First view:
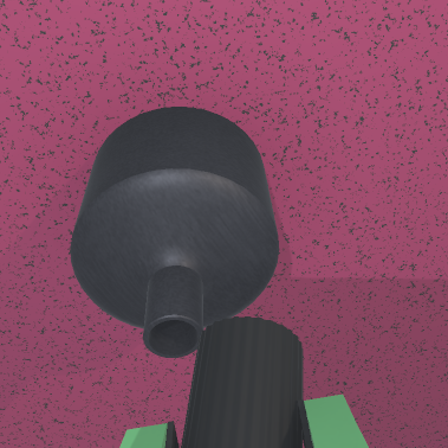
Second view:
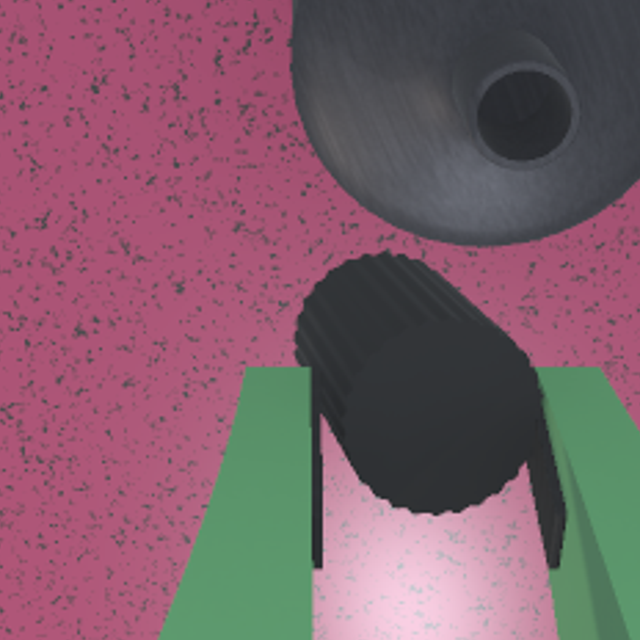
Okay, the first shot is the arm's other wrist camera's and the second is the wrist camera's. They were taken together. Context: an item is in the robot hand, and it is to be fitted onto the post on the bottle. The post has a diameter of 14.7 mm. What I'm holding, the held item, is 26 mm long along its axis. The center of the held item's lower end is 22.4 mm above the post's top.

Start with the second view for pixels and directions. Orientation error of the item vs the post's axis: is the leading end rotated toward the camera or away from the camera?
Away
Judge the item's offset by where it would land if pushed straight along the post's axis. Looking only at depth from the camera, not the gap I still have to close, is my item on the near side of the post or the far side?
It's on the far side.
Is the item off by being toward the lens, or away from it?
Away from the lens, 13 mm.
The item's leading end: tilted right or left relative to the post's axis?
Left
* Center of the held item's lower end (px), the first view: (250, 346)
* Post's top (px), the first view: (173, 337)
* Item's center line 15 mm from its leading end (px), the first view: (243, 430)
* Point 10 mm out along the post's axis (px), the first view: (171, 374)
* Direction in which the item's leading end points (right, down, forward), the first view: [0.08, -0.58, 0.81]
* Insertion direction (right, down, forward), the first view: [-0.09, -0.43, 0.90]
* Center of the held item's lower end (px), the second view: (378, 336)
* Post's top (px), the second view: (524, 116)
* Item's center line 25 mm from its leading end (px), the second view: (441, 414)
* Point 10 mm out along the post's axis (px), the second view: (537, 140)
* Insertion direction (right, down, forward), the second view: [0.00, -0.34, 0.94]
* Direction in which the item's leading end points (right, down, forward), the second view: [-0.19, -0.19, 0.96]
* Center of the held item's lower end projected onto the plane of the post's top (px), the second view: (369, 259)
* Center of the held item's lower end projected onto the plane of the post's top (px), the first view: (241, 264)
